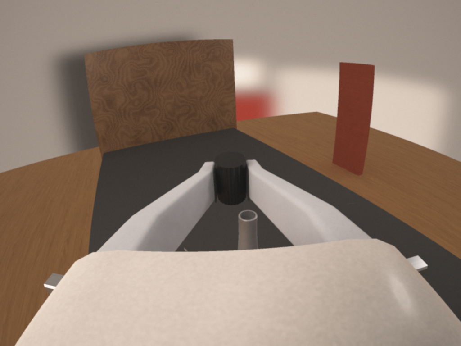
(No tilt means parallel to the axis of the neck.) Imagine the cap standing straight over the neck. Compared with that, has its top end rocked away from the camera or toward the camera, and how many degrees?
Toward the camera, 10 degrees.
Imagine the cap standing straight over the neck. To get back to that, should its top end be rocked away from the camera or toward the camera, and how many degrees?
Away from the camera, 10 degrees.
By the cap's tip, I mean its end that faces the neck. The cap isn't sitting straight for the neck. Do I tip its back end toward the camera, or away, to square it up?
Away
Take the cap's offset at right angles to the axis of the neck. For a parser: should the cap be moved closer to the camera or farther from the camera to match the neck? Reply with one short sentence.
It should be moved farther from the camera.
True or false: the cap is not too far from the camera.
True
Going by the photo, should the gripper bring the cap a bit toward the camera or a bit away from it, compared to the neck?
A bit away from the camera, 2.2 mm.
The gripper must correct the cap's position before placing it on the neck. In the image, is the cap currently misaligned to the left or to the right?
To the left
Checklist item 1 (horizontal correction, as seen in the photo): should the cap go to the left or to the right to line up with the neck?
Right
